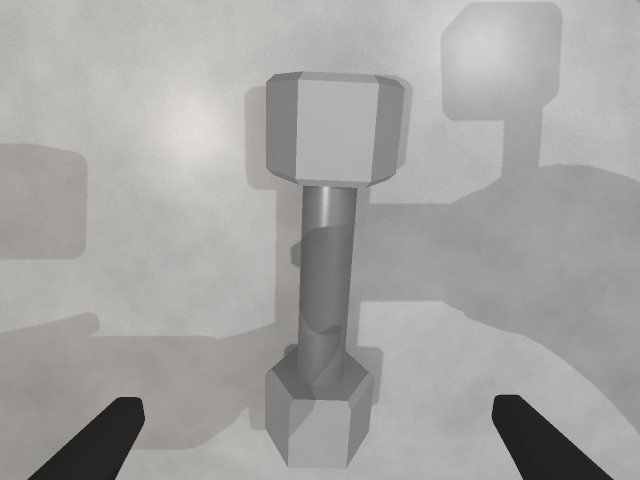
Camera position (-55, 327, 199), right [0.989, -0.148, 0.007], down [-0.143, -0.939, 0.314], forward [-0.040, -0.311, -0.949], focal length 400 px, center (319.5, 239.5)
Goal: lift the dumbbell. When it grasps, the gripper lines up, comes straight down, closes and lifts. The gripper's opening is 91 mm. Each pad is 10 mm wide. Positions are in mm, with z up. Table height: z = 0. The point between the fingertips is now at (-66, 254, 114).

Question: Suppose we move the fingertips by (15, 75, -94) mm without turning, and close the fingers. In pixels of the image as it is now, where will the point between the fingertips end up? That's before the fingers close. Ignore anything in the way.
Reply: (326, 102)

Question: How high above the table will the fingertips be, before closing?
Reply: 19 mm

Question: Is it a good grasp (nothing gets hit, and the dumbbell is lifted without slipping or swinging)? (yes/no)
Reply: no
